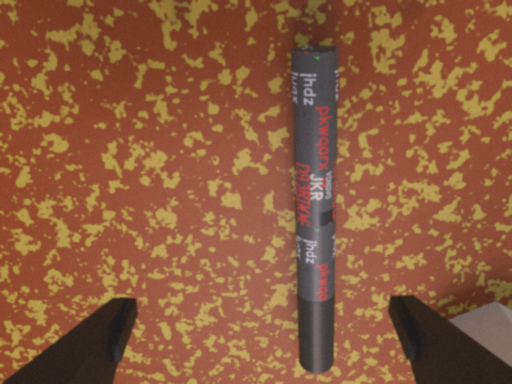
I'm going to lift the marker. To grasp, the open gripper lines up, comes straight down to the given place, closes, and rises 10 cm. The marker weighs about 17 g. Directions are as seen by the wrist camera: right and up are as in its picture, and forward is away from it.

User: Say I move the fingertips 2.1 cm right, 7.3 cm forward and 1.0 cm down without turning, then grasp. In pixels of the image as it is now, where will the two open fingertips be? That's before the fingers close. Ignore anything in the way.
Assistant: (229, 285) and (387, 284)

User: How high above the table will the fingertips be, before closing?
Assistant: 0.6 cm

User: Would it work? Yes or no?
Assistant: Yes

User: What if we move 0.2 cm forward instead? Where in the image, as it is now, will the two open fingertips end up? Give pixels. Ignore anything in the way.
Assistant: (140, 302) and (385, 300)

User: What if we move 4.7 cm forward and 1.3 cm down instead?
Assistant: (170, 308) and (351, 307)
